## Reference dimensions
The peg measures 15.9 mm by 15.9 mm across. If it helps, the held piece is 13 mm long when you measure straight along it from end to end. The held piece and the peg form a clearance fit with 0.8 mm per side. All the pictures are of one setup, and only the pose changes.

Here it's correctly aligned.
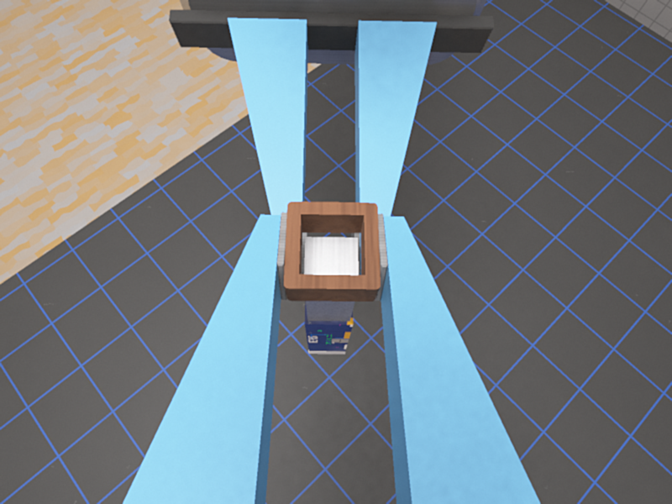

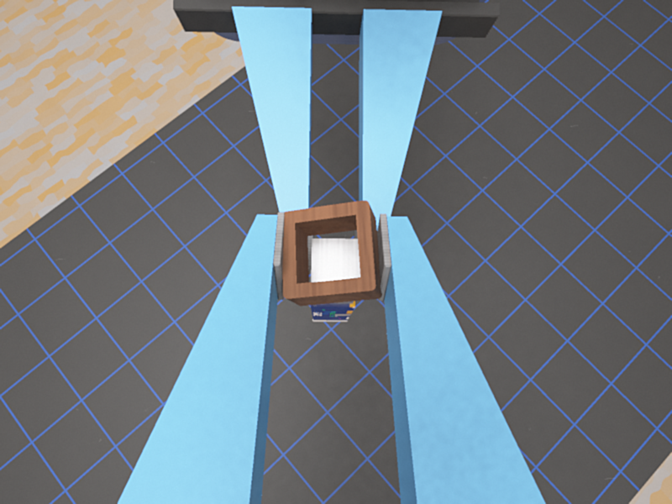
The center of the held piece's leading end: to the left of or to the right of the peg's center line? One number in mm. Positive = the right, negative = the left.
-0.1
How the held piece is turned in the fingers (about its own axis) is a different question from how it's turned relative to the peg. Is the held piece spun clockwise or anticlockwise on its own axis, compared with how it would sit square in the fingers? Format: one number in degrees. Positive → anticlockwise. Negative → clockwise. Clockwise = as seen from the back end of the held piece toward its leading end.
3
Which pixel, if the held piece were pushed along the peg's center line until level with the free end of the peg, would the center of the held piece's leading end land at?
(335, 268)
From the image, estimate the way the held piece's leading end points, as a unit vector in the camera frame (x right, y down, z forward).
[0.24, 0.27, 0.93]

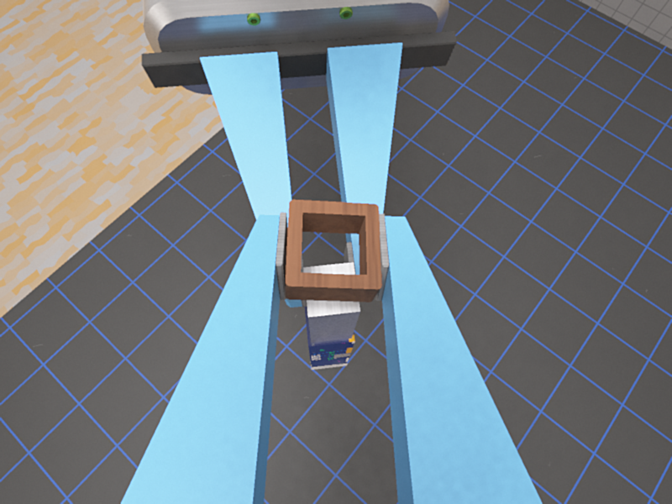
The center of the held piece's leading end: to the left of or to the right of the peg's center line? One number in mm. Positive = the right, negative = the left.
-1.0
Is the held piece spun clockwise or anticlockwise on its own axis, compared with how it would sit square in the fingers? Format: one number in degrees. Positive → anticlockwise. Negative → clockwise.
0
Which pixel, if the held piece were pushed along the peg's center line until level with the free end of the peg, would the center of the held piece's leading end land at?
(329, 271)
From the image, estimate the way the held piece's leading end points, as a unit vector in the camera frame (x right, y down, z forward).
[-0.10, 0.38, 0.92]

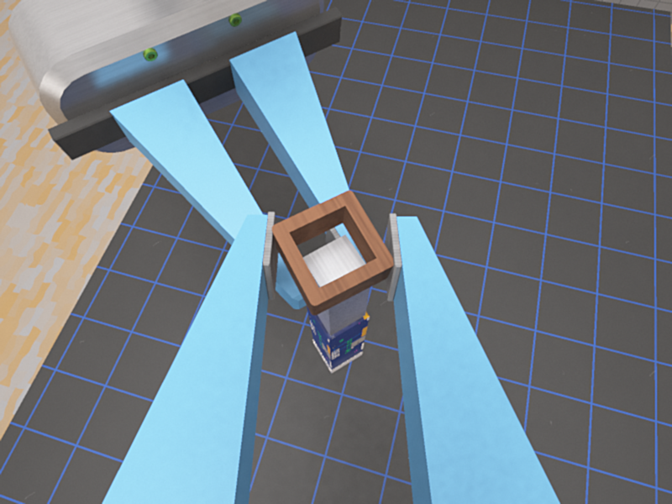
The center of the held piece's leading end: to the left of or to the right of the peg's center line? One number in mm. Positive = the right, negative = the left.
-1.8
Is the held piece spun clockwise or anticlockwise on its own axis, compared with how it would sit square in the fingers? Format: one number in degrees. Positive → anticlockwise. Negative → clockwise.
29
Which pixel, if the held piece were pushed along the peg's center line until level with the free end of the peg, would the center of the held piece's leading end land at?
(331, 269)
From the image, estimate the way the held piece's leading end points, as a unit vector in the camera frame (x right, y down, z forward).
[-0.03, 0.34, 0.94]

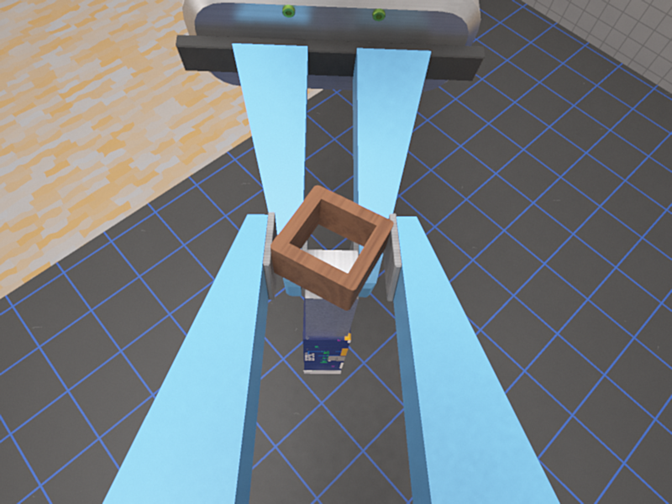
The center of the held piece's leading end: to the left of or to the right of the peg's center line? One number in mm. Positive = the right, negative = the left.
-1.1
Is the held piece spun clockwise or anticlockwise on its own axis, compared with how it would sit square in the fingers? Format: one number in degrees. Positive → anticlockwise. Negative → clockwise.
-28
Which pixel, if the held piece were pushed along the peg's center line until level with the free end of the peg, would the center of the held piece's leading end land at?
(328, 268)
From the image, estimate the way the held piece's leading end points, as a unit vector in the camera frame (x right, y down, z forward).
[-0.09, 0.53, 0.84]

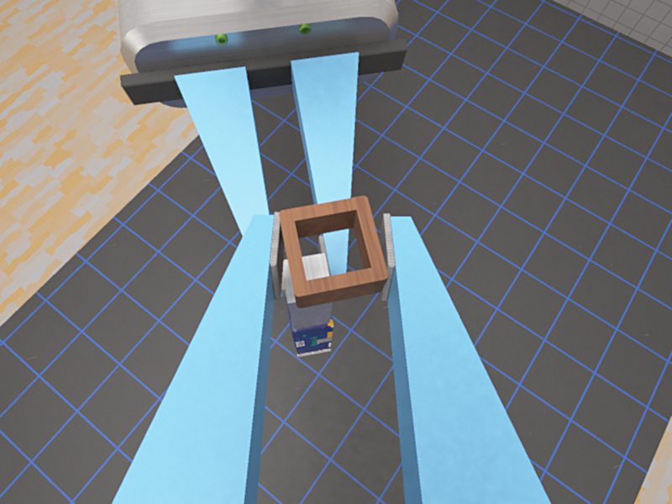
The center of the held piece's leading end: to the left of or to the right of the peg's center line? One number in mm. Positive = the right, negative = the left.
8.0
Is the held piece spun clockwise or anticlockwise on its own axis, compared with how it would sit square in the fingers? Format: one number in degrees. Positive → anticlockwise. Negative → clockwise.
12
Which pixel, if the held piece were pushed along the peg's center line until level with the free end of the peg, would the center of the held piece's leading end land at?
(329, 286)
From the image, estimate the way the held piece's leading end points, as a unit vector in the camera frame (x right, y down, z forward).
[-0.02, 0.37, 0.93]

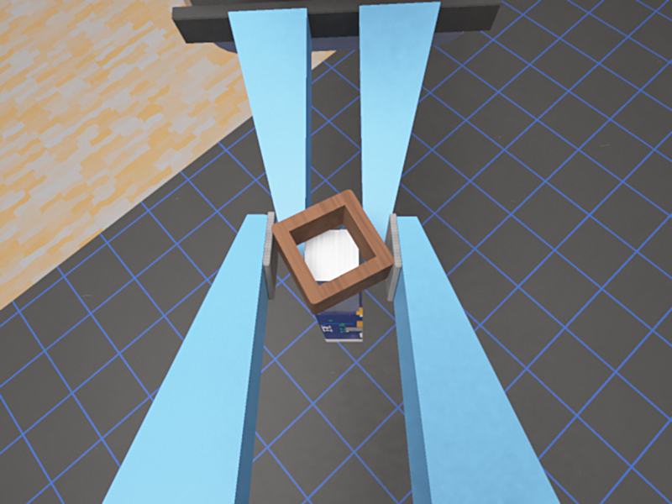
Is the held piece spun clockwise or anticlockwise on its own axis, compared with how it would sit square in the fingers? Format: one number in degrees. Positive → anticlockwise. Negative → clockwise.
29
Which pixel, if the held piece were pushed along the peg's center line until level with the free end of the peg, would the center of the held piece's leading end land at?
(331, 261)
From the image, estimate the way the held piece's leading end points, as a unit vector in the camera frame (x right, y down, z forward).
[-0.02, 0.37, 0.93]

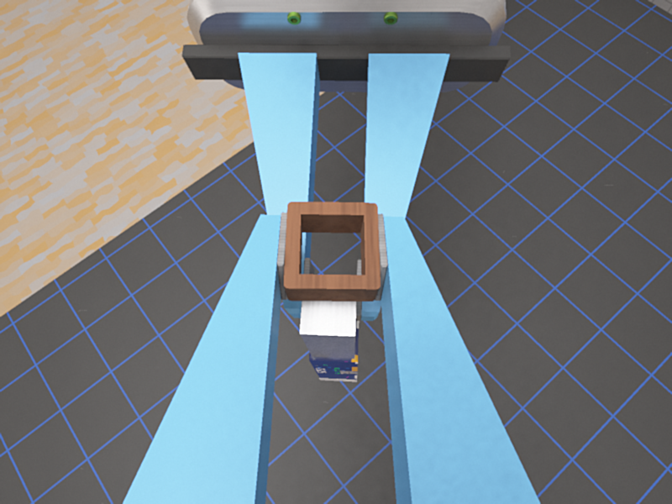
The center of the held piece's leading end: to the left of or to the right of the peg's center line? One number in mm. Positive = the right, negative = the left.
3.0
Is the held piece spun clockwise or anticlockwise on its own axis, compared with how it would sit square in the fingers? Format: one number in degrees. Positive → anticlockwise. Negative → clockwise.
0
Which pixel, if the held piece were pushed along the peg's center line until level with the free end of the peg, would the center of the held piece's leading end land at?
(332, 265)
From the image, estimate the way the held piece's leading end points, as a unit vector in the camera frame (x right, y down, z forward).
[-0.02, 0.37, 0.93]
